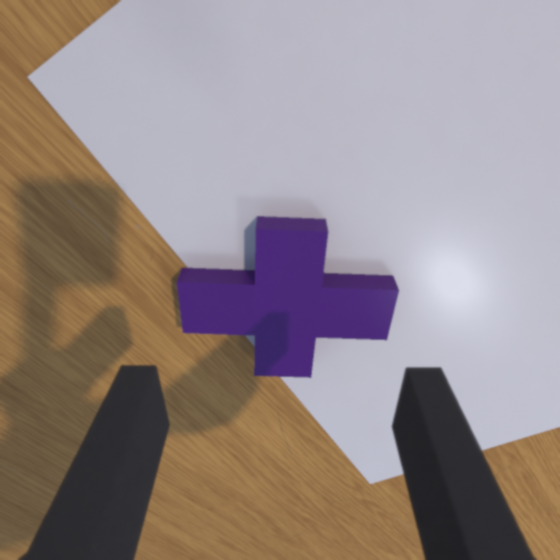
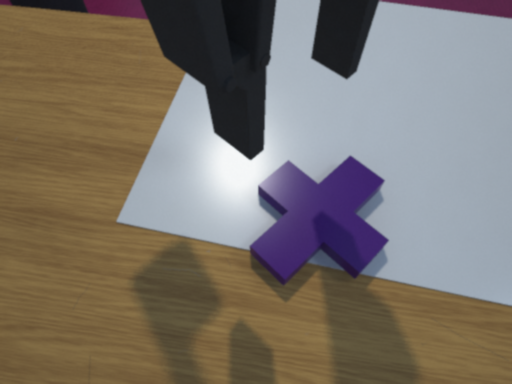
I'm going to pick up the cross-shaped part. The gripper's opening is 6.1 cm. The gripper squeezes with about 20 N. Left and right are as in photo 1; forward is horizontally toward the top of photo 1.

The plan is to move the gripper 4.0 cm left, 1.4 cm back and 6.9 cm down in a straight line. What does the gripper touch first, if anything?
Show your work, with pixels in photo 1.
Path of the gripper's tip: (280, 398) to (184, 289)
Height above the table: 8.8 cm to 1.9 cm
Nothing is in the way.
Answer: Nothing
